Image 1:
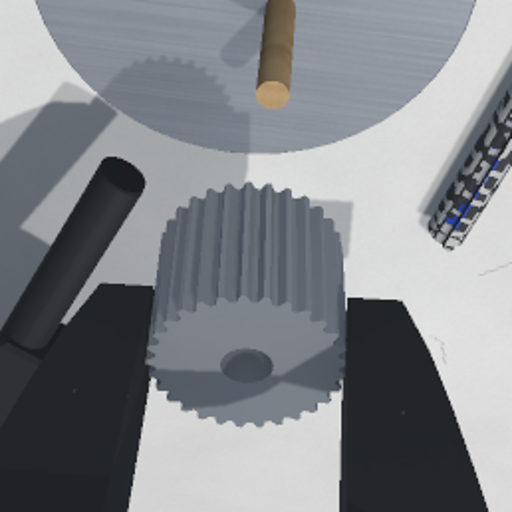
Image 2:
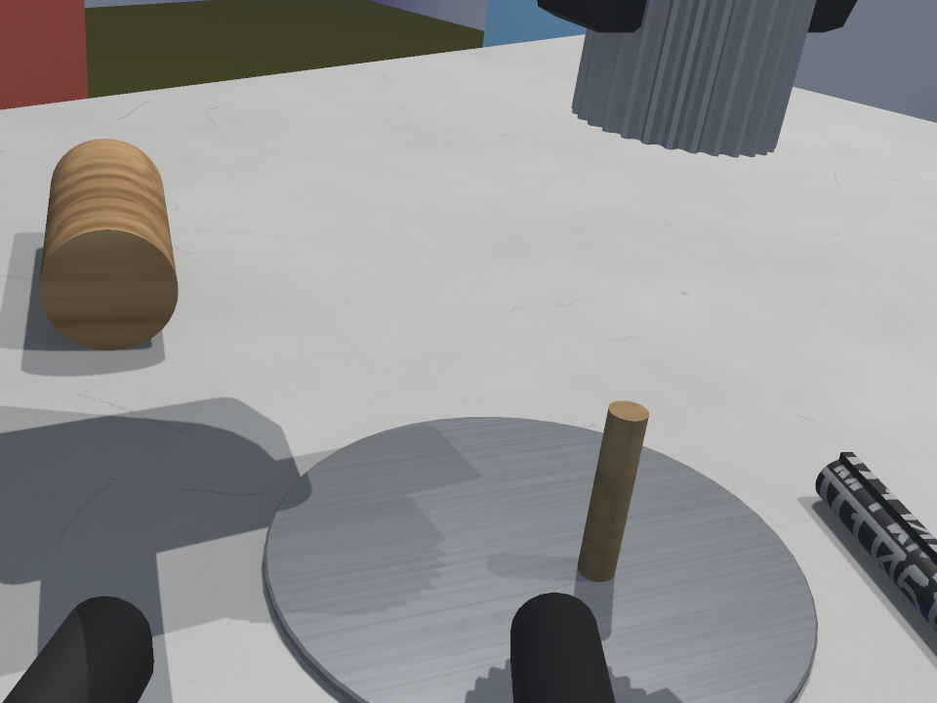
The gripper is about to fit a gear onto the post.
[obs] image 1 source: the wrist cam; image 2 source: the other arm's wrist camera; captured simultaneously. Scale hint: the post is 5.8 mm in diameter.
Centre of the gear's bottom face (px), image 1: [251, 251]
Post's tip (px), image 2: [628, 410]
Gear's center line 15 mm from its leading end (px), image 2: [700, 4]
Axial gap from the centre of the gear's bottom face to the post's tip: 41 mm
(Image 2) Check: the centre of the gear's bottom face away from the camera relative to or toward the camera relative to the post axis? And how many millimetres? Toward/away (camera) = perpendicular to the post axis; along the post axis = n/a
Away, 1 mm
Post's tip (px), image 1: [272, 95]
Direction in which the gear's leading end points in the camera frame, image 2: [-0.15, 0.89, 0.42]
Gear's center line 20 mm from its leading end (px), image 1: [247, 358]
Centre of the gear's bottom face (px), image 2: [672, 126]
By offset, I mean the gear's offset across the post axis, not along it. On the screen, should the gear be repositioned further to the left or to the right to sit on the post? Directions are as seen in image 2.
It should be repositioned further to the right.
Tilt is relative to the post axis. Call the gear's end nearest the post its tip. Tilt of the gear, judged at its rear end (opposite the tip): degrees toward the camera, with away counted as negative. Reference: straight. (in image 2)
-2°
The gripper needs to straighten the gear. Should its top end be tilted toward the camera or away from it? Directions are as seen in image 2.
toward
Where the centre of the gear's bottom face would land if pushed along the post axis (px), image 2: [616, 406]
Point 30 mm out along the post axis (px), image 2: [670, 210]
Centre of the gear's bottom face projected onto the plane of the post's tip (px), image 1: [267, 87]
